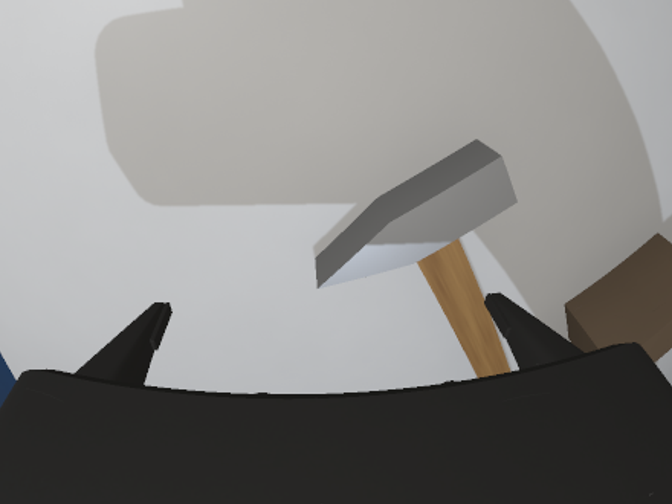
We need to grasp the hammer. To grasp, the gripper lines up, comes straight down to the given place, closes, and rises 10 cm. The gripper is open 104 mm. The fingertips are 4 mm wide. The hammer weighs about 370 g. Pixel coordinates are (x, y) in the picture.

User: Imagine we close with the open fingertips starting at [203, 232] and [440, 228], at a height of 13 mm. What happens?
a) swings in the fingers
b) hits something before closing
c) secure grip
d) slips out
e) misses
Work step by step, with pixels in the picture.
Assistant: Way in: a finger hits the hammer at [448, 243].
Answer: b
